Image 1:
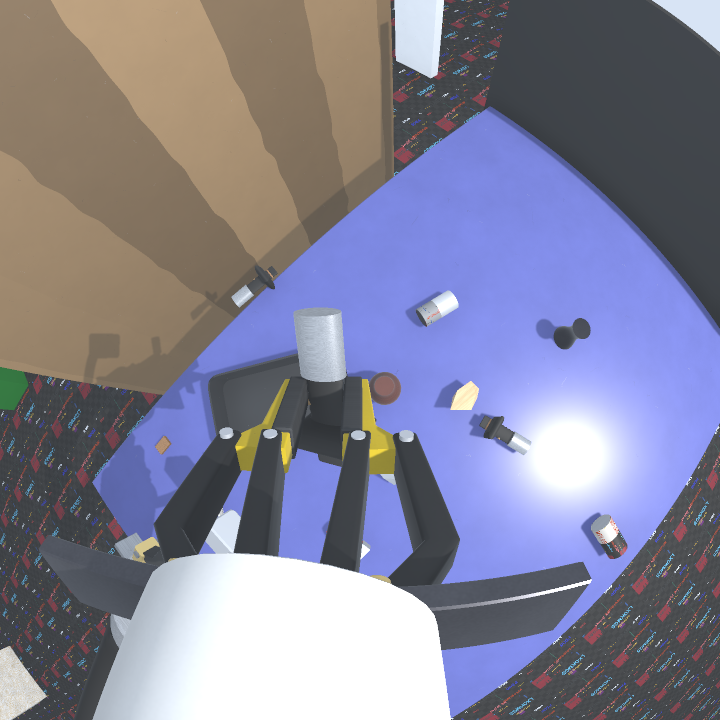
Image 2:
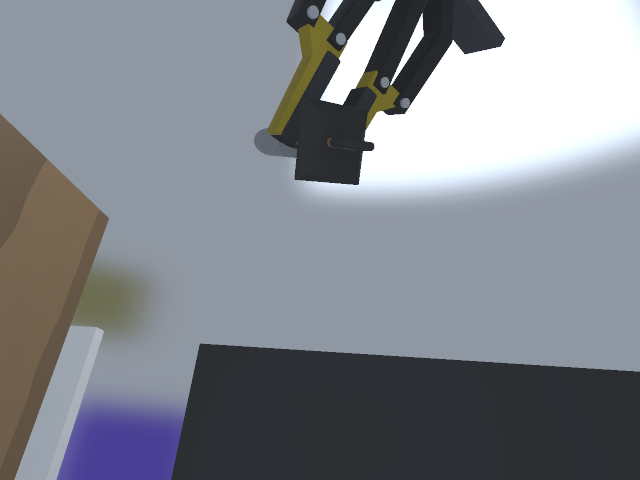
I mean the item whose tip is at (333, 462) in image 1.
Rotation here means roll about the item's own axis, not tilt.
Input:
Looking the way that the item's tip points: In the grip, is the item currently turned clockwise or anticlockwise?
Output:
Clockwise

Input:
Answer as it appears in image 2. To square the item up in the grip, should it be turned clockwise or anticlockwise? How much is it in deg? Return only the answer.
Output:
Clockwise, 26°

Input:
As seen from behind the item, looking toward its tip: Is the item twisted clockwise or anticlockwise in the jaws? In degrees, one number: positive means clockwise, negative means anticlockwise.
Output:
26

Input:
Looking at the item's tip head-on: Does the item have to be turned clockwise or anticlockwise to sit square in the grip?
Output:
Clockwise
